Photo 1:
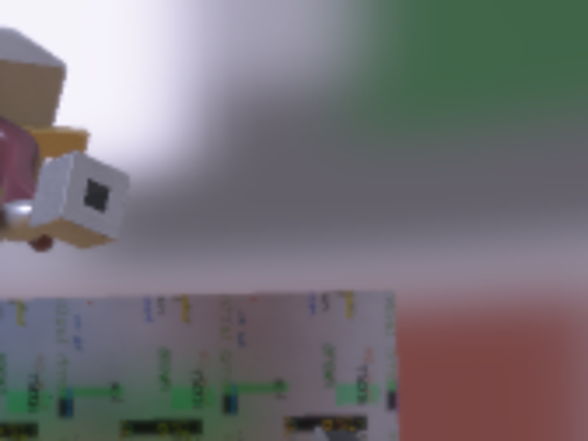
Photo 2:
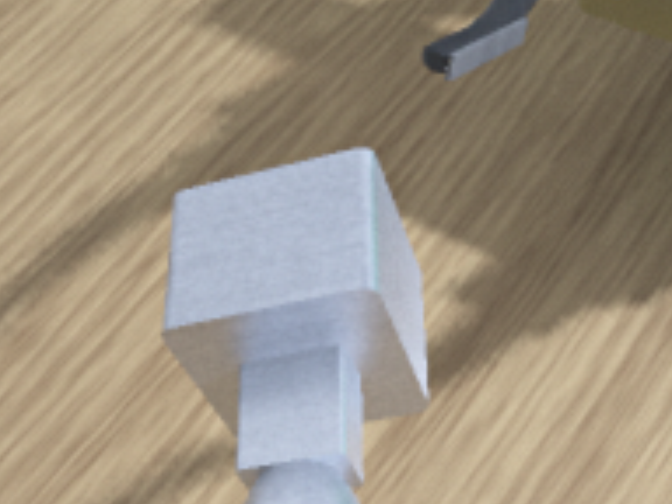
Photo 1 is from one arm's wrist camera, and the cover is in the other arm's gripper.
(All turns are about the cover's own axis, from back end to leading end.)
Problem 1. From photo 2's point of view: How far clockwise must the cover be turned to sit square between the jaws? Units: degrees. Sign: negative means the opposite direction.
19
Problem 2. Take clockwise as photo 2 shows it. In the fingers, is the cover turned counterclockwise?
yes
